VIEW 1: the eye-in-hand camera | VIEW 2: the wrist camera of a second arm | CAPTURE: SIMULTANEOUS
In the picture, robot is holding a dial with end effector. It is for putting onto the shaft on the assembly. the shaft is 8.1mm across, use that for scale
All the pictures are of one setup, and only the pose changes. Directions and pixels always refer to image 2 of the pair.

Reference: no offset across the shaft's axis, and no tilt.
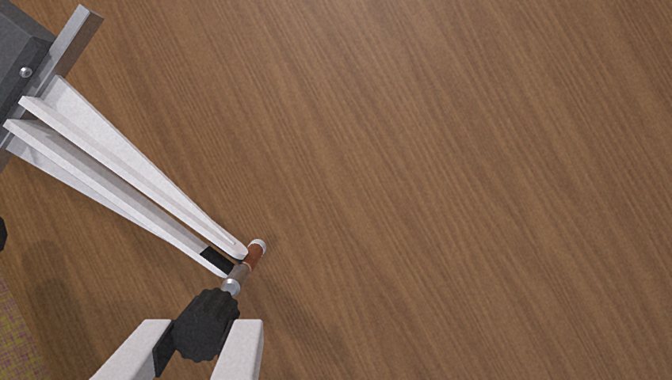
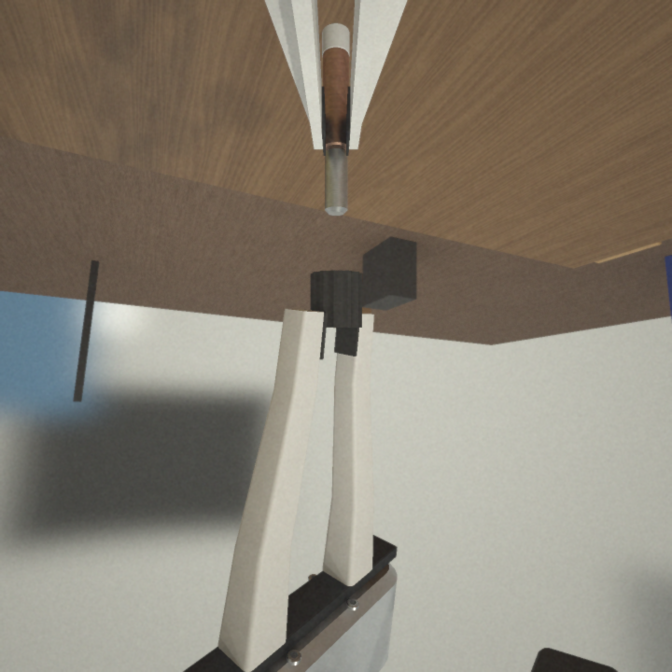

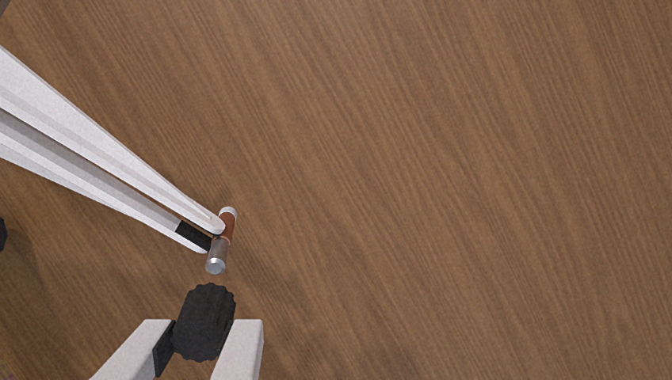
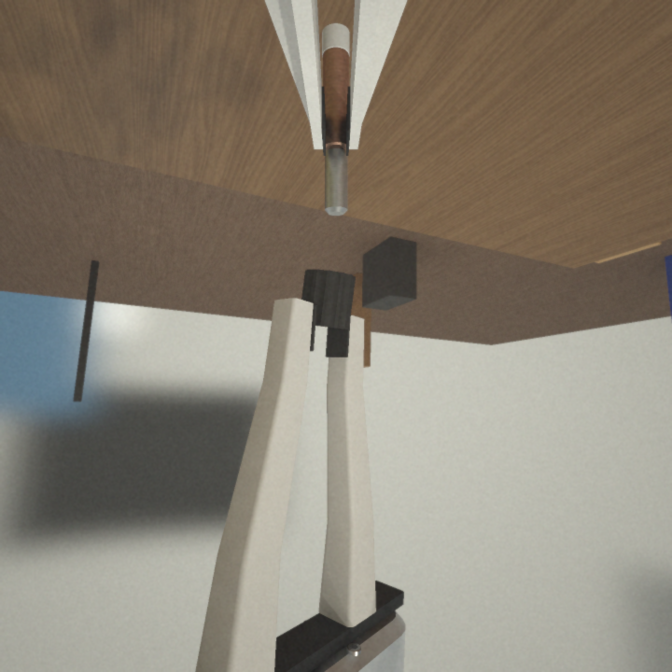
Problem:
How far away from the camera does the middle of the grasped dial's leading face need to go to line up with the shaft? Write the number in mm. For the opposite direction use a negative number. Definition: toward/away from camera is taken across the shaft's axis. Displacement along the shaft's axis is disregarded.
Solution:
-2
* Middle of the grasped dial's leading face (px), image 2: (330, 273)
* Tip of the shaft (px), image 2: (336, 213)
